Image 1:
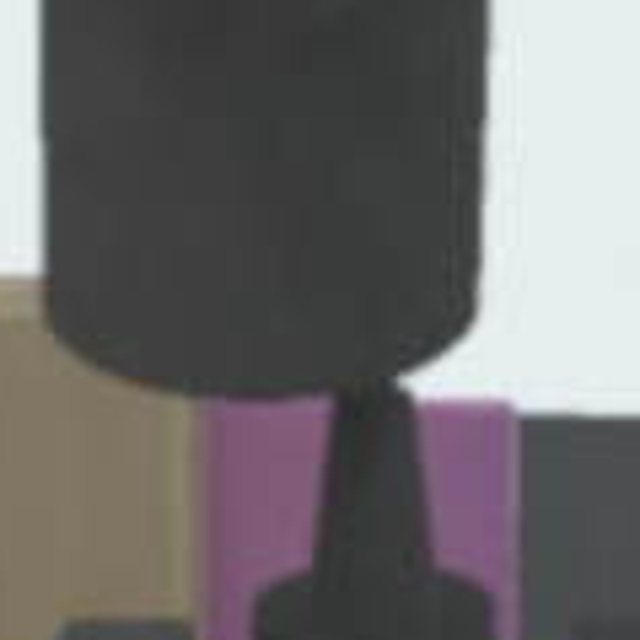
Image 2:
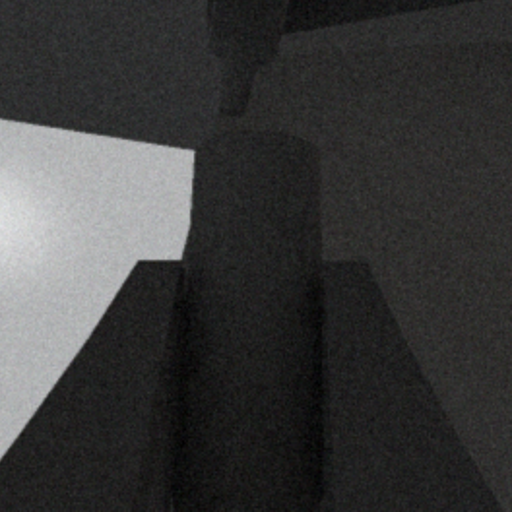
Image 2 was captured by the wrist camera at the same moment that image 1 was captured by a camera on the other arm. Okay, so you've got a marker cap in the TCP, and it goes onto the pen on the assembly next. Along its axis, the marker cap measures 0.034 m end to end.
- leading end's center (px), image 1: (261, 307)
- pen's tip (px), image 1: (372, 393)
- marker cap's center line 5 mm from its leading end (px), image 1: (264, 132)
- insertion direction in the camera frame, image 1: [0.00, 1.00, 0.07]
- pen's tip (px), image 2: (232, 112)
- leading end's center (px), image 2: (257, 152)
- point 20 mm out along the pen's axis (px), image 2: (192, 341)
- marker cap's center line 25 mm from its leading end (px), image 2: (249, 453)
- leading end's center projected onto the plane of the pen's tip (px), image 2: (262, 122)
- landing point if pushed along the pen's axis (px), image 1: (262, 413)
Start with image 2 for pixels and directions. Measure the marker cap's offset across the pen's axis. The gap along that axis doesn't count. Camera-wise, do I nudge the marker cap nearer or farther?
nearer
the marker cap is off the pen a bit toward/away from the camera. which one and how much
away, 1.7 mm
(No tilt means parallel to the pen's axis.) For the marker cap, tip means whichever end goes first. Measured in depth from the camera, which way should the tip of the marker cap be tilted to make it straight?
Toward the camera
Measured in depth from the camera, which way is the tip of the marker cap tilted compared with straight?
Away from the camera
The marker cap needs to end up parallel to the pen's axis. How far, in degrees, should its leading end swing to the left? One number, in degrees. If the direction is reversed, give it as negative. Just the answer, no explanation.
-7
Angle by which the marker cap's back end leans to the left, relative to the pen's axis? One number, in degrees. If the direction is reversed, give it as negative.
-7
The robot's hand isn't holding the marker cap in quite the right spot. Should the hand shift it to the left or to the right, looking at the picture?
It should shift it to the left.
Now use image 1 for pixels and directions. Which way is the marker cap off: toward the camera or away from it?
Toward the camera, 1.7 mm.
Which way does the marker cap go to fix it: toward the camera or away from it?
Away from the camera, 1.7 mm.
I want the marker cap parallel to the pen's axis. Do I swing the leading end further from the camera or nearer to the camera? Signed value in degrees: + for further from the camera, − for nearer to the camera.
-9
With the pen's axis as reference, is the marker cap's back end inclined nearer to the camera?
yes
